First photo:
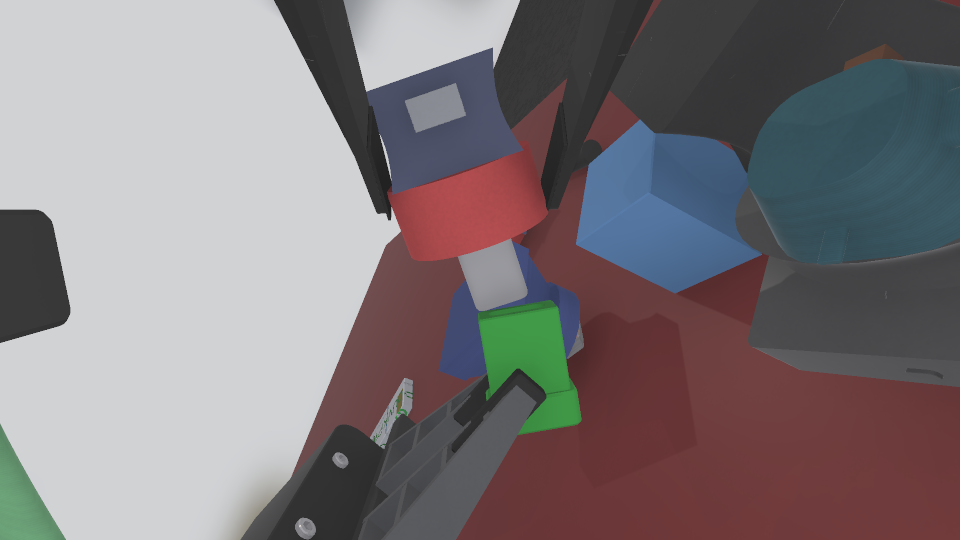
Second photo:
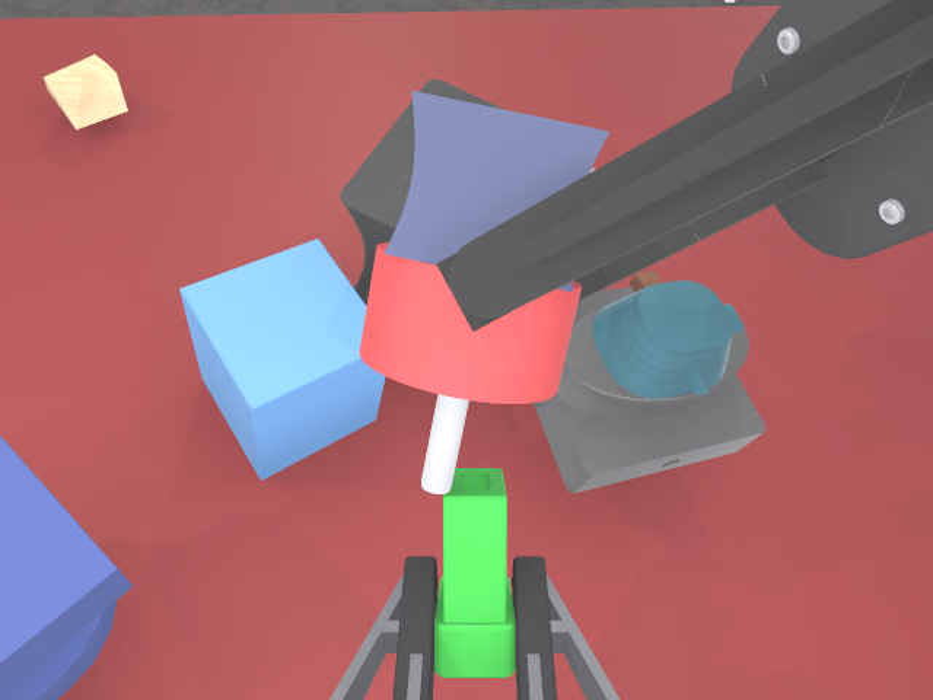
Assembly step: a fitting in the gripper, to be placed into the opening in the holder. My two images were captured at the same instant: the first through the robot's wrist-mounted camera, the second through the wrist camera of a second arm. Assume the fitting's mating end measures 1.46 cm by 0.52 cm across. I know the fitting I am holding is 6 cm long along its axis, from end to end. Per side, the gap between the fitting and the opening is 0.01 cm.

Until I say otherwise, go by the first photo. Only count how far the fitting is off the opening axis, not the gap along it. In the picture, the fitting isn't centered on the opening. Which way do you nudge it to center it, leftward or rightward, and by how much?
Rightward, 3 mm
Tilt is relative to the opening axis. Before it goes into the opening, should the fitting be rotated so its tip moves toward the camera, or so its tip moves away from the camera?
It should be rotated so its tip moves toward the camera.
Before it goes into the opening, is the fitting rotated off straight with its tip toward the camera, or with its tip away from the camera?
It's rotated with its tip away from the camera.
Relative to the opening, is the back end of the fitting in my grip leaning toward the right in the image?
No
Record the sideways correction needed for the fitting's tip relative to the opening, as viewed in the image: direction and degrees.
Left, 8°
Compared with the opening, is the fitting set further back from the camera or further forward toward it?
Further back
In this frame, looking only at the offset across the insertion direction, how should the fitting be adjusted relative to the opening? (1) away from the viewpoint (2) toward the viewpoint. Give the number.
2
